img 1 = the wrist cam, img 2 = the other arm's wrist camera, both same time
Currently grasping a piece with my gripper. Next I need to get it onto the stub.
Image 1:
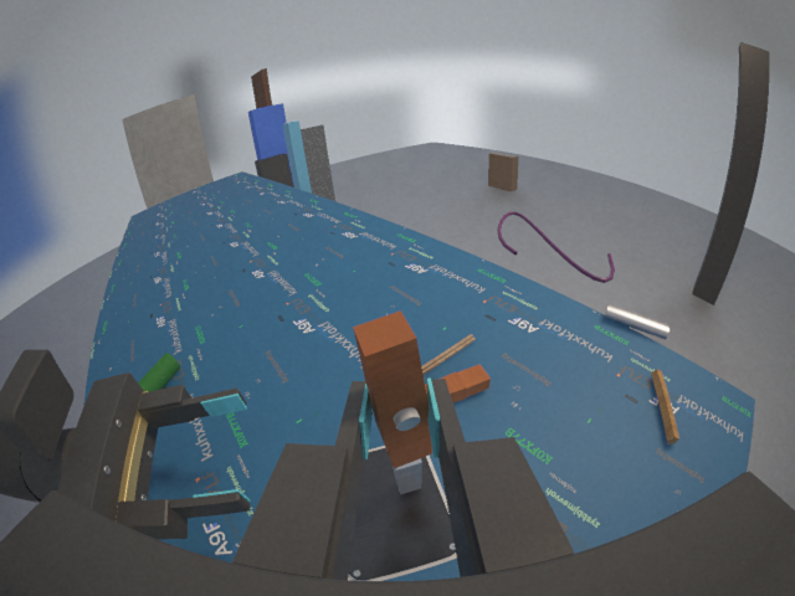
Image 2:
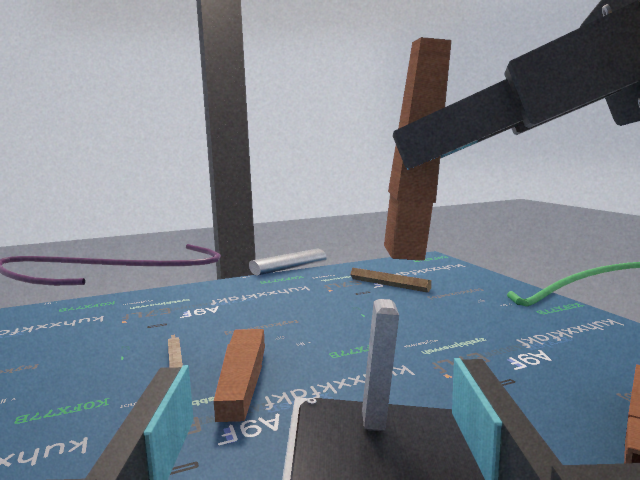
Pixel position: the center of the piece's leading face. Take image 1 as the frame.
[408, 449]
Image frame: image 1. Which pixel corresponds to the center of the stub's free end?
[406, 457]
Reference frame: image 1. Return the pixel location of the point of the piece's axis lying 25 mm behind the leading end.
[403, 426]
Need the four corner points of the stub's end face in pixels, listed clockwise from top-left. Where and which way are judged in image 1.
[395, 456], [413, 450], [417, 458], [397, 464]
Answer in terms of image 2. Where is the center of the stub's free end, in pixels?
[386, 303]
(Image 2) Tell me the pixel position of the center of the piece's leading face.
[403, 252]
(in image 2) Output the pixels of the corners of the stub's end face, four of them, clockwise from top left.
[379, 298], [391, 299], [394, 308], [381, 307]
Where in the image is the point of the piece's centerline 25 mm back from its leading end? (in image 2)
[411, 191]
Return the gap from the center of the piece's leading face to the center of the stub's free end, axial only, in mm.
22
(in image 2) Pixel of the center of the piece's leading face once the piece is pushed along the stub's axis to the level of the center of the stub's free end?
[397, 304]
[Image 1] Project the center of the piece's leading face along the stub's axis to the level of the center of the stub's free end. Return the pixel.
[409, 464]
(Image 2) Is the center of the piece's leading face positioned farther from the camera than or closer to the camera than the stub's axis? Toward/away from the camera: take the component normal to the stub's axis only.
farther
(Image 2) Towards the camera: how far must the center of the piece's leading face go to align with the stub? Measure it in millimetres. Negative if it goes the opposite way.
1
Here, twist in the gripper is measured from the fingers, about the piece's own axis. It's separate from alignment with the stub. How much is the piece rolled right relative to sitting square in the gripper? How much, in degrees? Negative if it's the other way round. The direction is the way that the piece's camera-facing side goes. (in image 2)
20
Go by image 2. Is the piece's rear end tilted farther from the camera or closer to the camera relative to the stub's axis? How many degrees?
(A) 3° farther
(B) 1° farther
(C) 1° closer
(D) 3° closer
D
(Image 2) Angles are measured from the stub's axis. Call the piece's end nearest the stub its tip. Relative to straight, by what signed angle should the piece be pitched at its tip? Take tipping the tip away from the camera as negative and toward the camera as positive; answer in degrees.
+3°
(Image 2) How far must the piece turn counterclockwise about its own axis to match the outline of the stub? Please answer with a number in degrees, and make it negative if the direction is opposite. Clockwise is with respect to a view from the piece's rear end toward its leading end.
-4
